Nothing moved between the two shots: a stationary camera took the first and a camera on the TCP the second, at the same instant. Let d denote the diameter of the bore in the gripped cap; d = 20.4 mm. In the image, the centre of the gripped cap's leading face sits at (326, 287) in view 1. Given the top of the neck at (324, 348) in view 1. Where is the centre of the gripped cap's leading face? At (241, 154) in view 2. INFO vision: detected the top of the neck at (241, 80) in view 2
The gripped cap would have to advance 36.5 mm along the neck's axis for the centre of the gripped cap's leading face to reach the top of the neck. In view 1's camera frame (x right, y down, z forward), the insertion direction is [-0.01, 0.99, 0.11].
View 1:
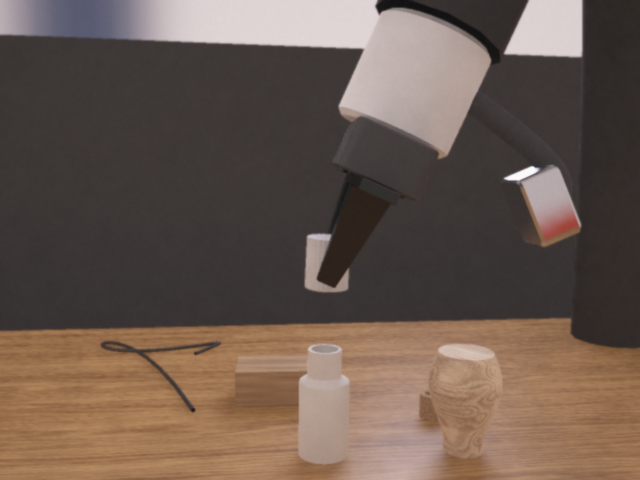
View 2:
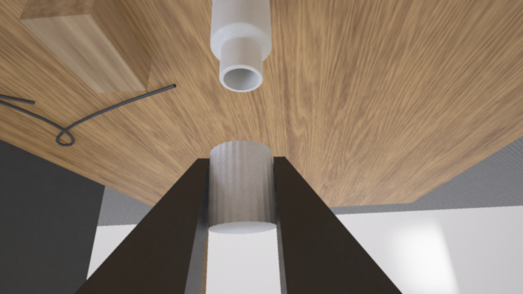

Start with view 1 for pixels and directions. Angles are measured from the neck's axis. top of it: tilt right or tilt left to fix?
left
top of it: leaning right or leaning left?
right
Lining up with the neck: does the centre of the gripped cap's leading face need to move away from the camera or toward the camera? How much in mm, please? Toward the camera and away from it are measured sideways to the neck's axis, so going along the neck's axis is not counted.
0.0 mm
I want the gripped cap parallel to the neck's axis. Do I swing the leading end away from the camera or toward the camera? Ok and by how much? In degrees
Toward, 1.4°
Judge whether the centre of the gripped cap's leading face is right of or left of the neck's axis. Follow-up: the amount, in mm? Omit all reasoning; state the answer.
Right, 0.3 mm
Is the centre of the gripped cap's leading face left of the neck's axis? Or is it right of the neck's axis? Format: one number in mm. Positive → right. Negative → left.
0.3
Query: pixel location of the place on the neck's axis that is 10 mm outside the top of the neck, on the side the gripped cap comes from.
(325, 332)
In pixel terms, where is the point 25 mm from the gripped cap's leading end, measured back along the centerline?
(328, 244)
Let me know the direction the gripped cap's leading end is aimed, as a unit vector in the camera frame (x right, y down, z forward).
[-0.05, 0.99, 0.13]
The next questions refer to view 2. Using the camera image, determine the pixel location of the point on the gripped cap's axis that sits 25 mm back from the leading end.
(242, 217)
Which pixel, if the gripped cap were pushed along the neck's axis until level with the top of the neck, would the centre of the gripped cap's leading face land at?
(241, 79)
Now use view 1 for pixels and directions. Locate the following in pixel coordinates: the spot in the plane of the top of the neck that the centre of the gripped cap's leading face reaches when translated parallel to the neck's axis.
(325, 348)
